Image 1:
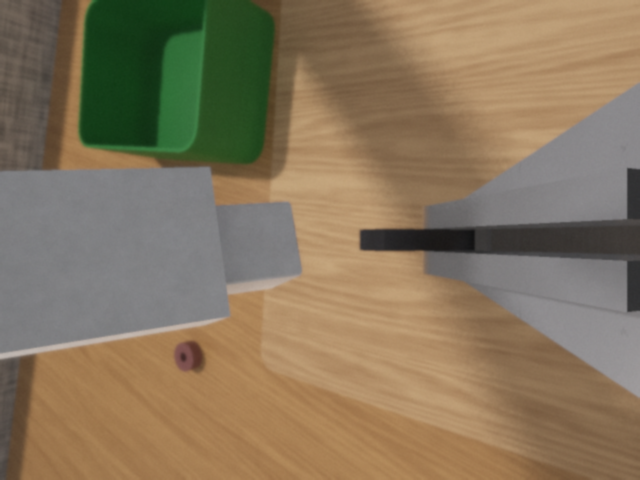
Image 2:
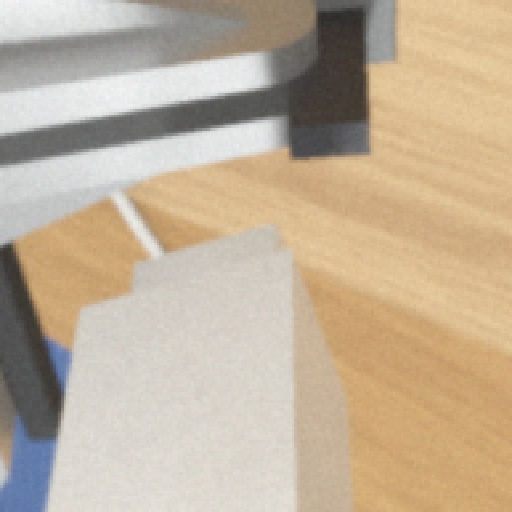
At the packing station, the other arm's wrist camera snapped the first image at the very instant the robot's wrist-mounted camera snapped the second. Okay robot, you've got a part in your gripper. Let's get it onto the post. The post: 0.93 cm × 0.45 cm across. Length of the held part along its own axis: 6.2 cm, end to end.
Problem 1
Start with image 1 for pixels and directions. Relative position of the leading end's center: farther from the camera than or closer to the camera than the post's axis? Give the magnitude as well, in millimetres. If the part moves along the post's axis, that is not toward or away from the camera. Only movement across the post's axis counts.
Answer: 11.4 mm closer
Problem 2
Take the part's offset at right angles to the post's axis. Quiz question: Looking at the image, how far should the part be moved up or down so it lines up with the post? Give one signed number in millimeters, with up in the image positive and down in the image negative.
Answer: +1.4 mm
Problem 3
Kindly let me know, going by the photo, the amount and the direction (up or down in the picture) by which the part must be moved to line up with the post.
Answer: Up, 1.4 mm
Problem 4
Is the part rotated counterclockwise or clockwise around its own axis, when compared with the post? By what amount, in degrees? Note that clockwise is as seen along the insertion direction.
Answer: 13.1° counterclockwise
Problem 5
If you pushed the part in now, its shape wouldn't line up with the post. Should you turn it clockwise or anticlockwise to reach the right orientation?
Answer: Turn it clockwise.
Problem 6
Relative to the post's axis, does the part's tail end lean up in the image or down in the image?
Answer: Down
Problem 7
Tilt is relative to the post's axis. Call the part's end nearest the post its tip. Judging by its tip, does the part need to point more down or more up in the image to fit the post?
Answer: down
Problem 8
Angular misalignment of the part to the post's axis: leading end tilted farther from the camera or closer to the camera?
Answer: Closer
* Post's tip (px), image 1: (371, 239)
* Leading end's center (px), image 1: (280, 248)
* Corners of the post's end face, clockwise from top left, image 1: (359, 229), (384, 228), (384, 251), (359, 250)
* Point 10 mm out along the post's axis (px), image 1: (327, 239)
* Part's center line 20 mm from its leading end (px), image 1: (140, 262)
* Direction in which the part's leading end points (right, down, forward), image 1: [0.91, -0.09, 0.41]
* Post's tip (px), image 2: (329, 141)
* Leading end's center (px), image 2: (220, 282)
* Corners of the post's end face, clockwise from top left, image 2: (287, 128), (370, 121), (370, 154), (290, 160)
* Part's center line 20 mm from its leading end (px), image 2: (214, 416)
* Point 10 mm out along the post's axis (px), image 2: (330, 198)
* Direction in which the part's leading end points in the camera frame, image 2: [0.04, -0.76, 0.65]
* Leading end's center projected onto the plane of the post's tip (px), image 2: (230, 139)
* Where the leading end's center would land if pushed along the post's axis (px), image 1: (406, 247)
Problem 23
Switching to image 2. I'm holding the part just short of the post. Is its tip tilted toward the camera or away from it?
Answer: Away from the camera.
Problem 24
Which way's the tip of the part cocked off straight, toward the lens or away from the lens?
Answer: Away
